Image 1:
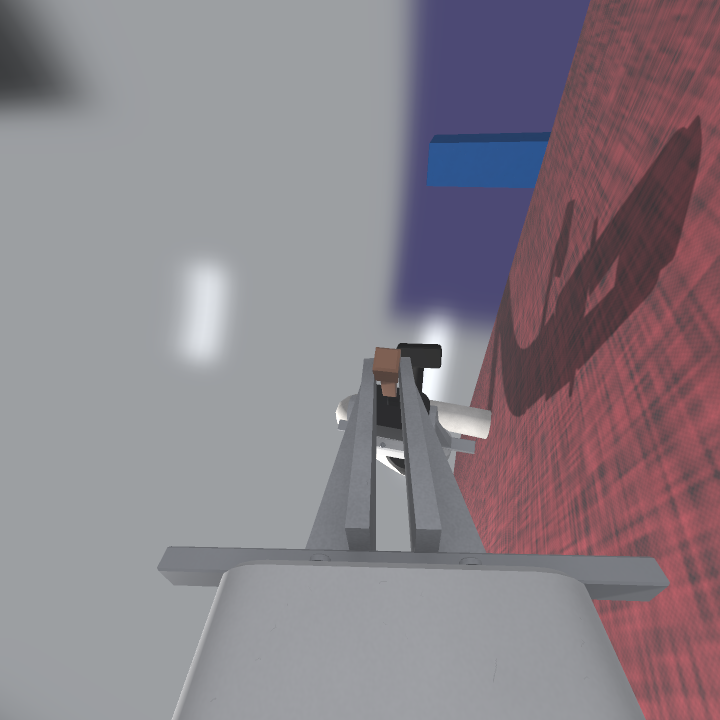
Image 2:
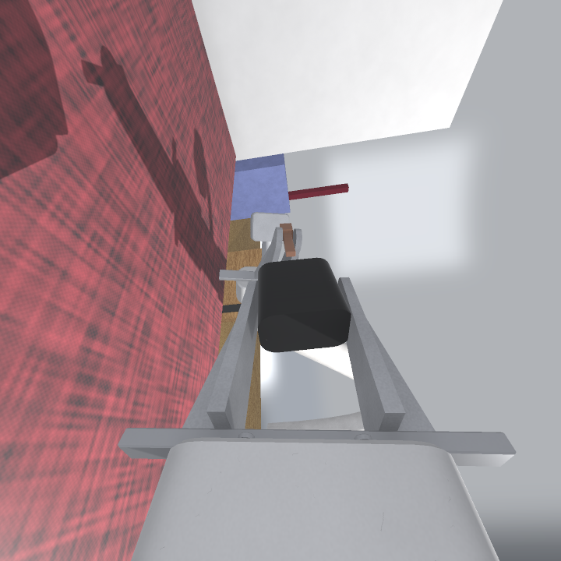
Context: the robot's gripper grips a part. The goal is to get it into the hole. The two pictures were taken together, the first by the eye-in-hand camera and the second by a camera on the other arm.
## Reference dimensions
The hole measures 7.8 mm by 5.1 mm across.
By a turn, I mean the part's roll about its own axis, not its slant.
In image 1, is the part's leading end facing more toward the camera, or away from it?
Away
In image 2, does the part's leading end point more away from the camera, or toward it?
Toward
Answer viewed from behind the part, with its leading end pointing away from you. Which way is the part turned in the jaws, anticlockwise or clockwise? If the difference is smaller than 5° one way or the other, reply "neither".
Clockwise
